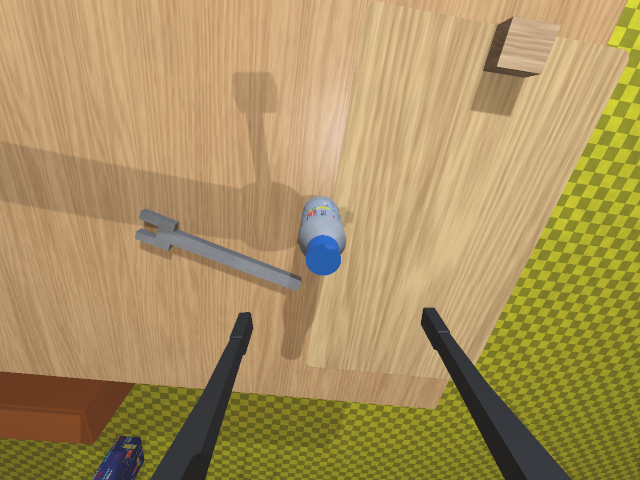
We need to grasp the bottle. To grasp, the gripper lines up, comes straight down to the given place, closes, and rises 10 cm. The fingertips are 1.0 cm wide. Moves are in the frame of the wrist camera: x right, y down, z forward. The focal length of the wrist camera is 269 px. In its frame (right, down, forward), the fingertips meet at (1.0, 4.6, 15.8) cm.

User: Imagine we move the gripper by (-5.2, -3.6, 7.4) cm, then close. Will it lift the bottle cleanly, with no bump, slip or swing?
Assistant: No.

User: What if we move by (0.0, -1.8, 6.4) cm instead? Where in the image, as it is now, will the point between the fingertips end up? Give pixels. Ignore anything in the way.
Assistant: (331, 273)

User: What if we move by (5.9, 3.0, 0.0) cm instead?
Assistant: (437, 369)

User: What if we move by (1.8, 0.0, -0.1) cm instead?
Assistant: (368, 318)

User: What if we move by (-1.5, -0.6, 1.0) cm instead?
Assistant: (311, 304)
